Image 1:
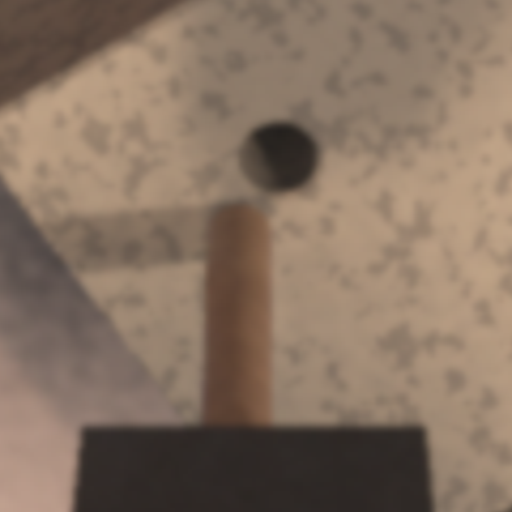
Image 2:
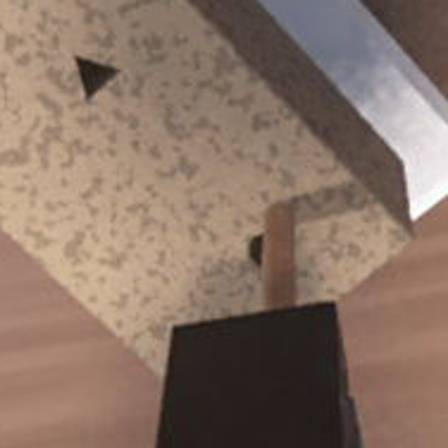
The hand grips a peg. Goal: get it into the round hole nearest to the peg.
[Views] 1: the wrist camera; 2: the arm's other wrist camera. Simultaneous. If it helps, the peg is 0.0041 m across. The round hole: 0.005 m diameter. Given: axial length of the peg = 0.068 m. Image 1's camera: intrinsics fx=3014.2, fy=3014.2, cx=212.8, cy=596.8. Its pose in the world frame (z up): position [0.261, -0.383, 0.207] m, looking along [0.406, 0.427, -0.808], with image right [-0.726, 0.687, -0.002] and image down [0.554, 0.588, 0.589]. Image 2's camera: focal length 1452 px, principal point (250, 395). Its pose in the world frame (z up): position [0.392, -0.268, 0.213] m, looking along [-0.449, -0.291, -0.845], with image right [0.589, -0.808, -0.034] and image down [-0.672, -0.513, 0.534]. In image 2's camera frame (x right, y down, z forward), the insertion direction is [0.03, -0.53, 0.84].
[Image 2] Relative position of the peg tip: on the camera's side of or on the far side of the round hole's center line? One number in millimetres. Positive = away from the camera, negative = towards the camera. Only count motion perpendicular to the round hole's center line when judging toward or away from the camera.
-5.2
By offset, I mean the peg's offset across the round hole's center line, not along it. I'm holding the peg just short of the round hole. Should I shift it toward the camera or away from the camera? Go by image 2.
I should shift it away from the camera.
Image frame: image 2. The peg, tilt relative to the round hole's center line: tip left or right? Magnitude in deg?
Left, 1 degree
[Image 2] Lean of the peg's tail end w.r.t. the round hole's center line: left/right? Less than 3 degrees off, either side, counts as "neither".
neither
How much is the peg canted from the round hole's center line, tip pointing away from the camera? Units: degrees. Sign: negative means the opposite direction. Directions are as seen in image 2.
-2
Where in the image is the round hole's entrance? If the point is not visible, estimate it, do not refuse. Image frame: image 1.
(278, 160)
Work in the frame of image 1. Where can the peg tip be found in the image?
(239, 230)
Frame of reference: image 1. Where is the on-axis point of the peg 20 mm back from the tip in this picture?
(236, 390)
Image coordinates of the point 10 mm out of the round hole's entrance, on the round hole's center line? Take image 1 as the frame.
(281, 240)
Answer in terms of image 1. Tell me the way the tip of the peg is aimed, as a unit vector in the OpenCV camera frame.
[0.02, -0.56, 0.83]
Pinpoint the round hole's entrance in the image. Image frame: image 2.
(267, 251)
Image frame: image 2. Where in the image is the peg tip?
(279, 216)
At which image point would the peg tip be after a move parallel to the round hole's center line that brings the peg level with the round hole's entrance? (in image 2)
(279, 215)
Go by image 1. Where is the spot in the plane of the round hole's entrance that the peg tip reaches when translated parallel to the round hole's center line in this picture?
(239, 229)
